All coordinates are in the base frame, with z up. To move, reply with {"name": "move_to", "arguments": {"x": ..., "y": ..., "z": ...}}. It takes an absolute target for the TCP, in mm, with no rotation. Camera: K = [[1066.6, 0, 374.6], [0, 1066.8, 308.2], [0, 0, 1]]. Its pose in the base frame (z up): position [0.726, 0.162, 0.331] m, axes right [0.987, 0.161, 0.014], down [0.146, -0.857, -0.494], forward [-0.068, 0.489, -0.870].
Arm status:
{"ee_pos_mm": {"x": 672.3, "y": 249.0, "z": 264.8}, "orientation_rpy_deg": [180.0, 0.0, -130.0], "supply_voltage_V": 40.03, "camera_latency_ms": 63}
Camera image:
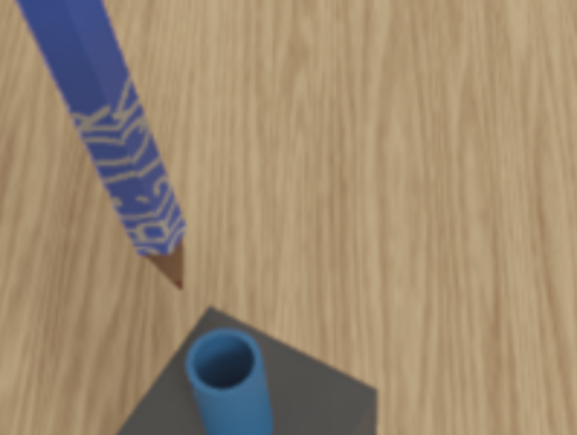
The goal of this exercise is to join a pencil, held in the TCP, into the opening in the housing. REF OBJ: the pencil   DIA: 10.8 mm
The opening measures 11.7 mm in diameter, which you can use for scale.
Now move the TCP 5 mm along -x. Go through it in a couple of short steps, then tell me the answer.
Now at {"x": 672.3, "y": 249.0, "z": 264.8}
Move by {"x": -5.0, "y": 0.0, "z": 0.0}
x: 672.3 - 5.0 = 667.3
y: 249.0 + 0.0 = 249.0
z: 264.8 + 0.0 = 264.8
Answer: {"name": "move_to", "arguments": {"x": 667.3, "y": 249.0, "z": 264.8}}
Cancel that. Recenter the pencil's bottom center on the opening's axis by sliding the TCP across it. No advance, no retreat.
{"name": "move_to", "arguments": {"x": 682.6, "y": 238.1, "z": 264.8}}
